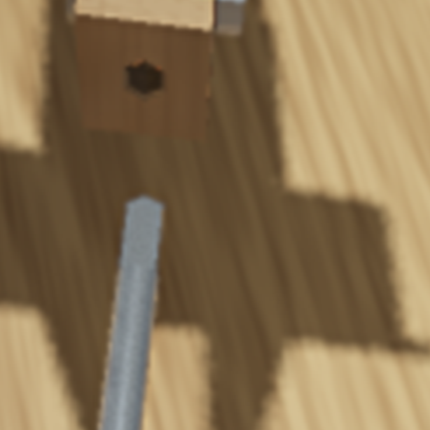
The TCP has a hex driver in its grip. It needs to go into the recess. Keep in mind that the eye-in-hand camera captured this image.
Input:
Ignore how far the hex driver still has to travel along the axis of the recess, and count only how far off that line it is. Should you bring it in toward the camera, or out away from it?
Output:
Out away from it

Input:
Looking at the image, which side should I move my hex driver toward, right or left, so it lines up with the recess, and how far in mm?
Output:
Left, 1.9 mm

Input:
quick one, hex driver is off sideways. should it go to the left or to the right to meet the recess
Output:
to the left

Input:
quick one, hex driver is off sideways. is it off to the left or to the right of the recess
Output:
to the right
